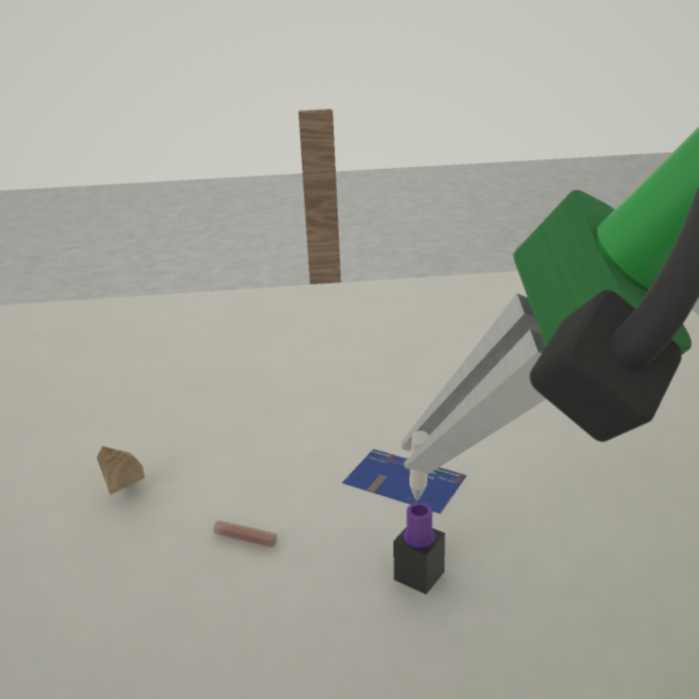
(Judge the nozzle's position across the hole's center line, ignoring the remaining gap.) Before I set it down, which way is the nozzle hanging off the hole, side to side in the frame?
Left
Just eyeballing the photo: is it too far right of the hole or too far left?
It's too far left.
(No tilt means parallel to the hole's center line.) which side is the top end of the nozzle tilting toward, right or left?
right
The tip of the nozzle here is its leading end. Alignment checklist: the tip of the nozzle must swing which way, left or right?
right
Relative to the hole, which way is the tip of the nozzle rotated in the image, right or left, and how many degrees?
Left, 2 degrees
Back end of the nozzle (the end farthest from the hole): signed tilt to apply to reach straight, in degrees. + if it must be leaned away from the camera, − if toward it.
23°
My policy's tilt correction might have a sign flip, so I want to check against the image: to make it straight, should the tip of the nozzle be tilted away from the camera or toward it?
The tip should be tilted toward the camera.
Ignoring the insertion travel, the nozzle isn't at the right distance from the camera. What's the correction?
Bring it closer to the camera.
